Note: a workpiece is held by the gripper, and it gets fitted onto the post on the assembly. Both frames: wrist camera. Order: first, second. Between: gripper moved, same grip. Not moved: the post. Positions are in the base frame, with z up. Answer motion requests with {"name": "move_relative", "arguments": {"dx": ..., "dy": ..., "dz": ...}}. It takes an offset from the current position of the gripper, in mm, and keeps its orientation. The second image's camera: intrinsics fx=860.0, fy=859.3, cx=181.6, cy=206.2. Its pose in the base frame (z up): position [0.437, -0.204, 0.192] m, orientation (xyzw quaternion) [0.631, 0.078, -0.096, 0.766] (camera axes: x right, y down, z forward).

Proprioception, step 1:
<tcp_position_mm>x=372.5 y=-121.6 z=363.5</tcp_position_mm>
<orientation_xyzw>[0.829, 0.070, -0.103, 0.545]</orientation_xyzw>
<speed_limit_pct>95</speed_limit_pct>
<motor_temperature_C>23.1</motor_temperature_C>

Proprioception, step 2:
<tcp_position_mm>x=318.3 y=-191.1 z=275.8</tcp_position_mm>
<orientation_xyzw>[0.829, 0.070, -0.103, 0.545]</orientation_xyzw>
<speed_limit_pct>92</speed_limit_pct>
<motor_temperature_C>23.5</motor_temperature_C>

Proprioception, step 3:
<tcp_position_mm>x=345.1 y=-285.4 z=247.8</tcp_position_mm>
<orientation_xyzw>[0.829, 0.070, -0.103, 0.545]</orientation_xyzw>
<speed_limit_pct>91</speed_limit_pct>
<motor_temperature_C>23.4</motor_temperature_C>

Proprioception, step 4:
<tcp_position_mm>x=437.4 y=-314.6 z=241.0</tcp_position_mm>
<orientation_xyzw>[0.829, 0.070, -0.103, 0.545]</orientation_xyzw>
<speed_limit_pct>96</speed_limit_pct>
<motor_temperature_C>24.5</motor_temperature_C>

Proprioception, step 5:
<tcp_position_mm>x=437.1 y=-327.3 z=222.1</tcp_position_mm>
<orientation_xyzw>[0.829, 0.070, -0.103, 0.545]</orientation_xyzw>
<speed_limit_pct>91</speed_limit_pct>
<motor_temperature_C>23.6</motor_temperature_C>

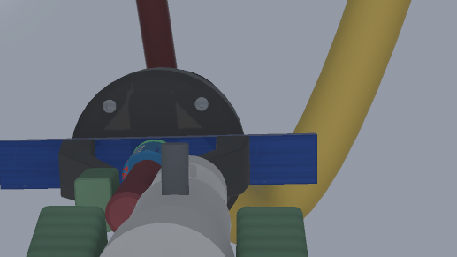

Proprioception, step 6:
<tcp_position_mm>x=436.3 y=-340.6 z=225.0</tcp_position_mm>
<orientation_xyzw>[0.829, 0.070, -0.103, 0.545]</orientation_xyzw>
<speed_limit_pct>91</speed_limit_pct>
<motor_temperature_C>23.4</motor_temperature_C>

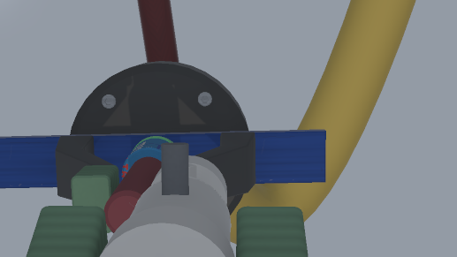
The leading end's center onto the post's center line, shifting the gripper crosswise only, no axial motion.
{"name": "move_relative", "arguments": {"dx": -13.5, "dy": -0.2, "dz": 10.6}}
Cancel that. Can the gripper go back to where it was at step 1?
{"name": "move_relative", "arguments": {"dx": -63.8, "dy": 219.0, "dz": 138.5}}
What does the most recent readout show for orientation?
[0.829, 0.070, -0.103, 0.545]
